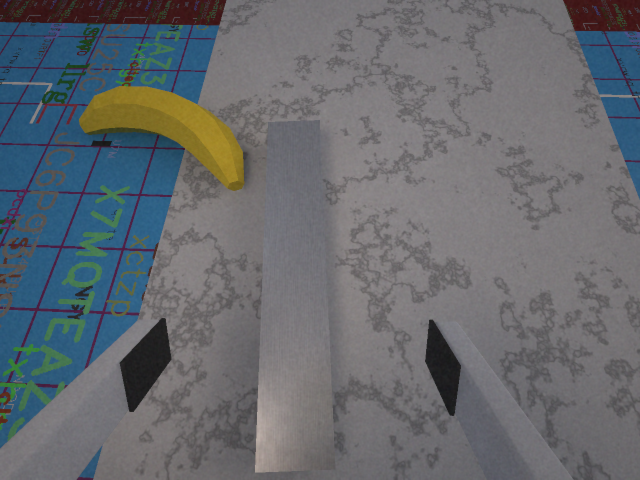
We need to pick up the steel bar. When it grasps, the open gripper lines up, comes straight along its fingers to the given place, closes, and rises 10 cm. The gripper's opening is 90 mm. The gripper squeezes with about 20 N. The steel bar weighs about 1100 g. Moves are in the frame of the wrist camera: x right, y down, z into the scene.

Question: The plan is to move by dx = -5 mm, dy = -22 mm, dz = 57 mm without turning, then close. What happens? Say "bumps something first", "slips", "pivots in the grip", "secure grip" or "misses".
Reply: misses

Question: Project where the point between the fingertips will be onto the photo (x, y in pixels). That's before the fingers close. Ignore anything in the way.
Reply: (295, 263)

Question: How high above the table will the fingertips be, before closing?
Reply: 30 mm
